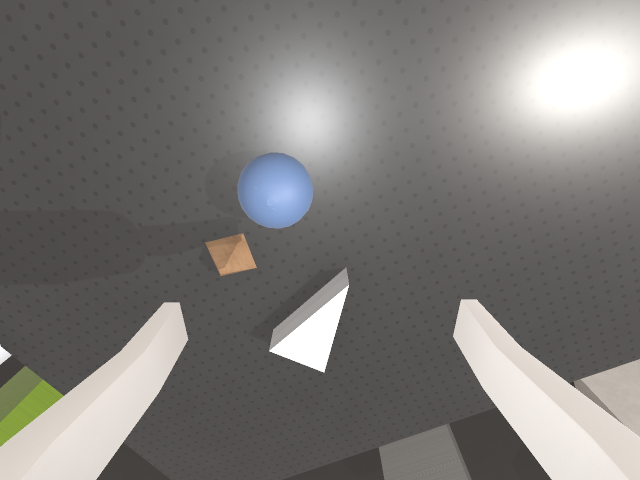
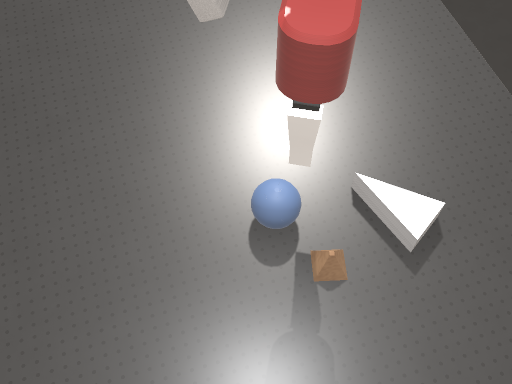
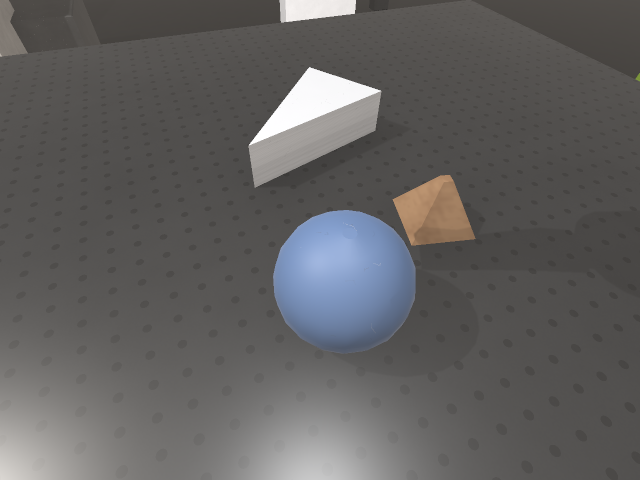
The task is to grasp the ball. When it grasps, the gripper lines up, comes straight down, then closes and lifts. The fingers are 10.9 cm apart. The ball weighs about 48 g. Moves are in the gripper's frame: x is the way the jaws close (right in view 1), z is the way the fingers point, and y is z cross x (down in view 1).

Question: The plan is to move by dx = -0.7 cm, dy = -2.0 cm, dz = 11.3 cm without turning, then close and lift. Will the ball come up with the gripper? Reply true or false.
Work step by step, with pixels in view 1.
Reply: Open fingertips: [232, 194] and [386, 192]
Their height above the table: 3.1 cm
Way in: clear.
The fingers overlap it by 2.2 cm from their tips.
Width at the pads: 5.1 cm
Once gripped, the pads press on it about 10° from head-on.
Weight: about 48 g
Center of mass: [275, 191], 0.1 cm horizontally from the middle of where it's gripped
The pads can hold that.
Answer: true

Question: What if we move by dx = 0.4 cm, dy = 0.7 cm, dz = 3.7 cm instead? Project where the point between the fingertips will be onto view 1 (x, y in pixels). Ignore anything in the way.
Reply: [328, 285]

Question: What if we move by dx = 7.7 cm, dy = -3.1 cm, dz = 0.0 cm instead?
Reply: [535, 247]
